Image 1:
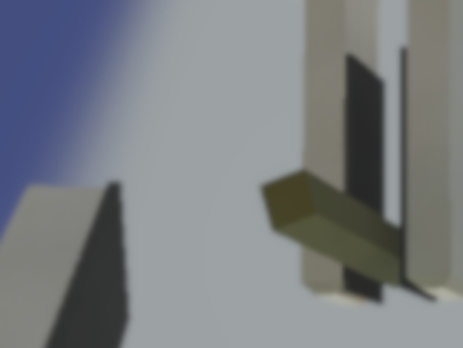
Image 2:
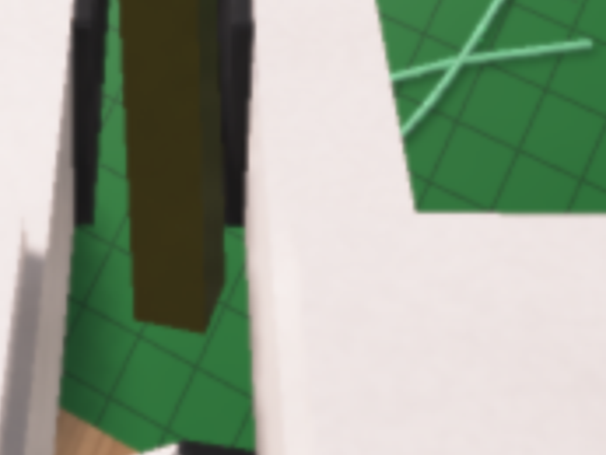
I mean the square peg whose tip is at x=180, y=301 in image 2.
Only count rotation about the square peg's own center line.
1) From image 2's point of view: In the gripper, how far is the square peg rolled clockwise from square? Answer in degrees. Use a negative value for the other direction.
+17

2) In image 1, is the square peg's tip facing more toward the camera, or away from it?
toward

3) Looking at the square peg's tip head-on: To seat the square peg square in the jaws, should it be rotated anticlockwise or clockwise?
clockwise
